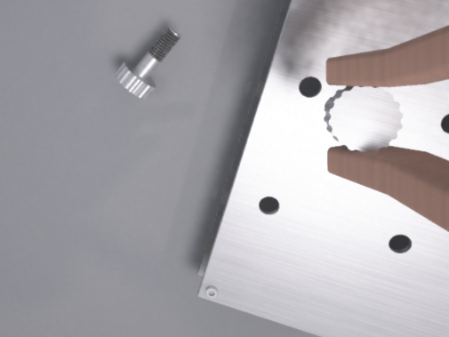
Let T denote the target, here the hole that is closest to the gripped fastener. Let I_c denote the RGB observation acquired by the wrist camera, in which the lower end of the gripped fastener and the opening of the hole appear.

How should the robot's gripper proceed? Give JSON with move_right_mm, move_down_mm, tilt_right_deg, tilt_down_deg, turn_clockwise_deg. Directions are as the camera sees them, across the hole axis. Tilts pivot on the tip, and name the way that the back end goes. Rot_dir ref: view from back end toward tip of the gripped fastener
{"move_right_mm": -2.9, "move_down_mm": -1.0, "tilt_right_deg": 1, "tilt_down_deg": 9, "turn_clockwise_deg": 0}
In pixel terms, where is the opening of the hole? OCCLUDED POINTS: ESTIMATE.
[310, 87]
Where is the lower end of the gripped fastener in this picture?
[335, 107]
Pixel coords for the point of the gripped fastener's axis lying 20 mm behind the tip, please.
[352, 113]
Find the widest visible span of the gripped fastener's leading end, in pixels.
24
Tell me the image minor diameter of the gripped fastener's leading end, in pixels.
22
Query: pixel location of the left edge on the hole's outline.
[298, 86]
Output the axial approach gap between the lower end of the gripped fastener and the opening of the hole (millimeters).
27.8
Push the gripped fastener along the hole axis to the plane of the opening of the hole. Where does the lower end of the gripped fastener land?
[317, 90]
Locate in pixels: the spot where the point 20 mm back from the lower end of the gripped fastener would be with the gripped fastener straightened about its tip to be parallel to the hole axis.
[353, 123]
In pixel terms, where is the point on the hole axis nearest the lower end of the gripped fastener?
[327, 103]
